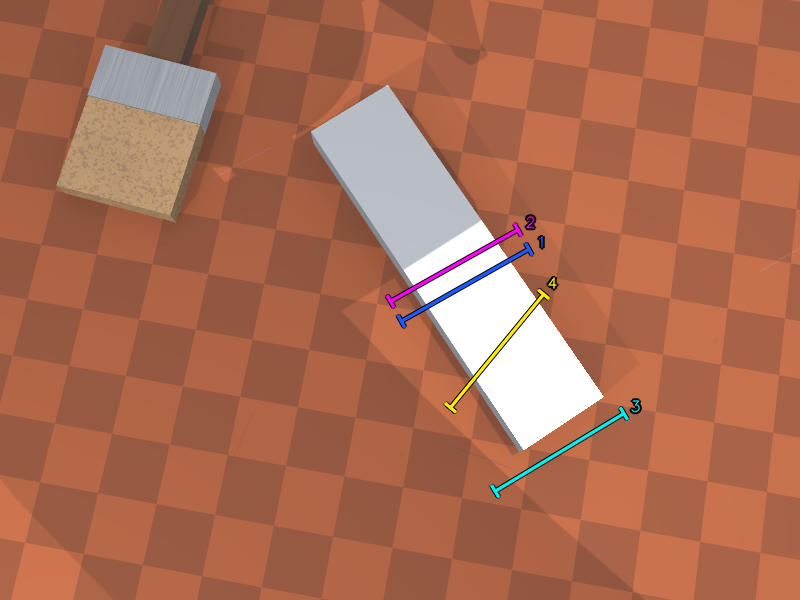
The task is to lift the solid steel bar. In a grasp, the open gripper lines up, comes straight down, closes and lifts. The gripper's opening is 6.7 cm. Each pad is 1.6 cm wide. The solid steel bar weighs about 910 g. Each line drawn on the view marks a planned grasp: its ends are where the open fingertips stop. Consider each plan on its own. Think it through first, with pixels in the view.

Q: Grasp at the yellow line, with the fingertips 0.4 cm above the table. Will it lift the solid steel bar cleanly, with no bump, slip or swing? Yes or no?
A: Open fingertips: [450, 407] and [543, 294]
Way in: clear.
The fingers overlap it by 1.2 cm from their tips.
Width at the pads: 4.9 cm
Once gripped, the pads press on it about 20° from head-on.
Weight: about 910 g
Center of mass: [452, 264], 4.2 cm horizontally from the middle of where it's gripped
That's more twist than the pads can resist.
Answer: No

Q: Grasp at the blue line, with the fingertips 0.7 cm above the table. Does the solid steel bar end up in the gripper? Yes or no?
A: Open fingertips: [401, 321] and [528, 249]
Way in: clear.
The fingers overlap it by 0.9 cm from their tips.
Width at the pads: 4.2 cm
Once gripped, the pads press on it head-on.
Weight: about 910 g
Center of mass: [452, 264], 1.1 cm horizontally from the middle of where it's gripped
The pads can hold that.
Answer: Yes
